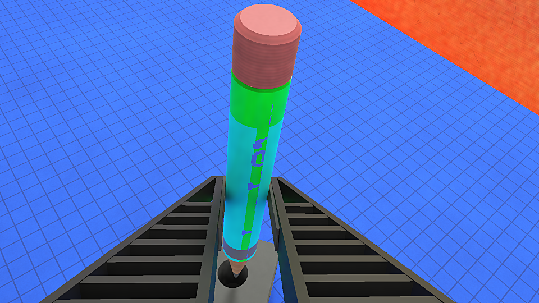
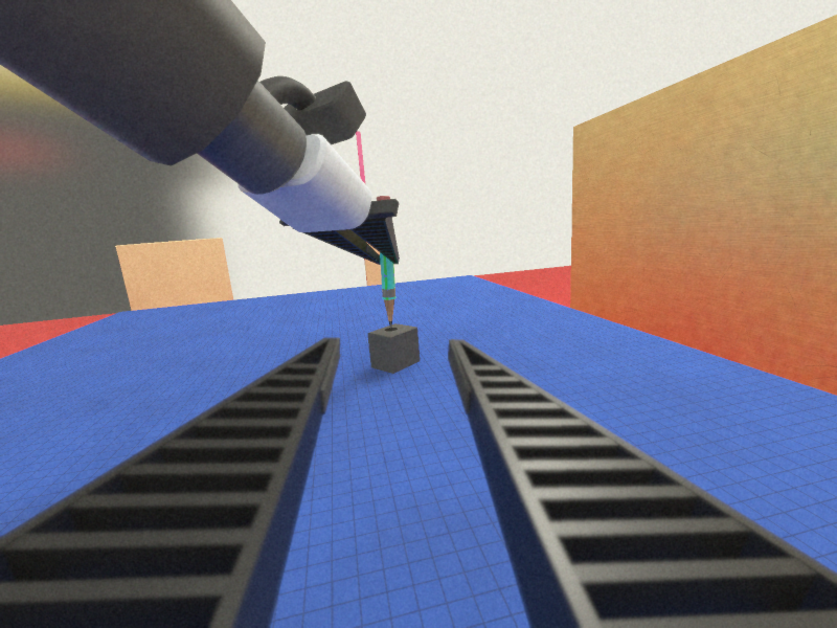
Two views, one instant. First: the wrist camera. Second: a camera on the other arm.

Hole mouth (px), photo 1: (232, 272)
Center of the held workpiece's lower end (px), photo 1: (235, 276)
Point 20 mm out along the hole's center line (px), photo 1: (233, 251)
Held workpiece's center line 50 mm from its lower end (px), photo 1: (244, 210)
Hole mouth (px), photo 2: (390, 329)
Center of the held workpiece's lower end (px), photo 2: (390, 328)
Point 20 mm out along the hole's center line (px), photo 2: (388, 307)
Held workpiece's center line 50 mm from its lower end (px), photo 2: (387, 271)
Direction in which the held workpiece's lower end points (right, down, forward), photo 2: [0.04, 0.97, 0.24]
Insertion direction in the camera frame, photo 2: [0.07, 0.97, 0.22]
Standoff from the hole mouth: 1.8 mm
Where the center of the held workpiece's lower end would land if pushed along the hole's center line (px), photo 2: (391, 330)
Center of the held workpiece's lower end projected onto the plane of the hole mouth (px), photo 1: (235, 277)
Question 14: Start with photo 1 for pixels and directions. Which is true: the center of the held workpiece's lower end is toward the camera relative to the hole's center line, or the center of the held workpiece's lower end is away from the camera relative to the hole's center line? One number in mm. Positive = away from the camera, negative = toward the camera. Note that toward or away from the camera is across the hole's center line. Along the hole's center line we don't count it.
-2.0
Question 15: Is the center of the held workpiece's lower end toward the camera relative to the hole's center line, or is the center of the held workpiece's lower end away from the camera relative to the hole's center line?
Toward
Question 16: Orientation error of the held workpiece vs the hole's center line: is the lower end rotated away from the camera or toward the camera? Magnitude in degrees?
0 degrees
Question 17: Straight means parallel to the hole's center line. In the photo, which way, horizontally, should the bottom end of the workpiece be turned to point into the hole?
Right
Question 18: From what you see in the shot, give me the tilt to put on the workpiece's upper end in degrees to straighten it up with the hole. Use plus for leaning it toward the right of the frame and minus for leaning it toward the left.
-2°
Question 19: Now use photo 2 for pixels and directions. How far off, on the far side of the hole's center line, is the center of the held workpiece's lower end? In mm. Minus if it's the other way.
-2.4
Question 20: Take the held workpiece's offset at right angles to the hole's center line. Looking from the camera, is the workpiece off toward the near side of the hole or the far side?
Near side
